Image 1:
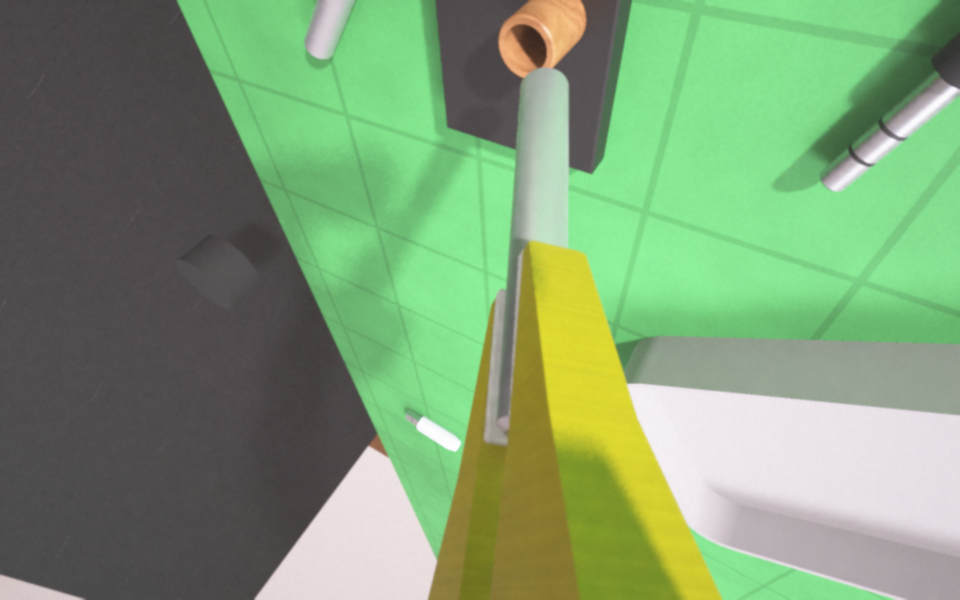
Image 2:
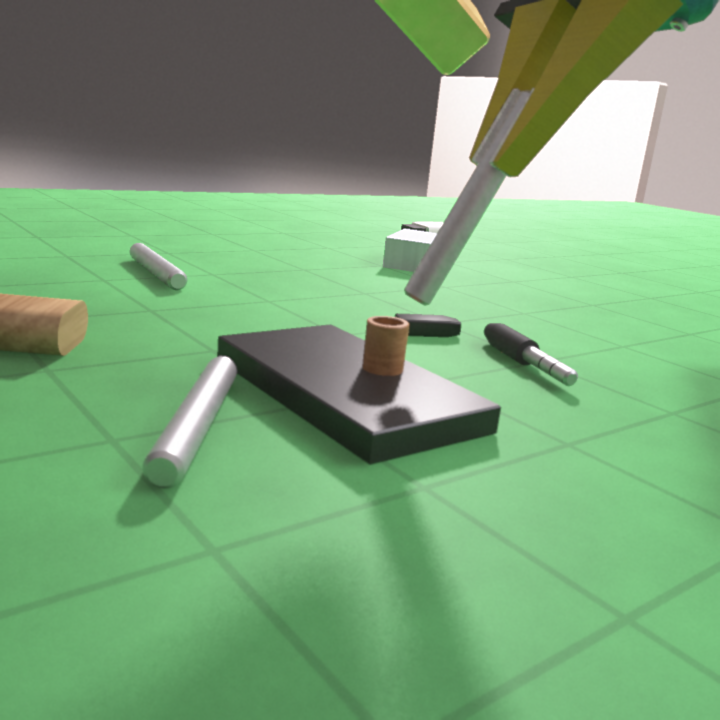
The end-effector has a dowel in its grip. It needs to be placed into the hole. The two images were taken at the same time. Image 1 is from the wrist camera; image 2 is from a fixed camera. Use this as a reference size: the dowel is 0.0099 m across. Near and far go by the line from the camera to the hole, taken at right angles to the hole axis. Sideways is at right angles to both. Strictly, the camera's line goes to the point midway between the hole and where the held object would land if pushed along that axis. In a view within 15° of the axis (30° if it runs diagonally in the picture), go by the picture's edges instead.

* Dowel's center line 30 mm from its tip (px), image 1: (540, 194)
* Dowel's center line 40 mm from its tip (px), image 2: (479, 191)
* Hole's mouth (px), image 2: (388, 321)
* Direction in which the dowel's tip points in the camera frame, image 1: [0.09, -0.86, 0.50]
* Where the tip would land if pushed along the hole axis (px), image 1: (559, 68)
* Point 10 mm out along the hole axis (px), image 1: (502, 70)
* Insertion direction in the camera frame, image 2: [-0.09, 0.95, 0.31]
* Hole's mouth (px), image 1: (525, 49)
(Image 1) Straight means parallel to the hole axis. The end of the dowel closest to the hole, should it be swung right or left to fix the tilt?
It should be swung right.
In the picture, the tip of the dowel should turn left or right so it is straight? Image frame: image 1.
right
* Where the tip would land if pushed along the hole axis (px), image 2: (412, 321)
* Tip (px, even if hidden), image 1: (544, 84)
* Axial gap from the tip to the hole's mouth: 7.1 mm
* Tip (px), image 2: (414, 300)
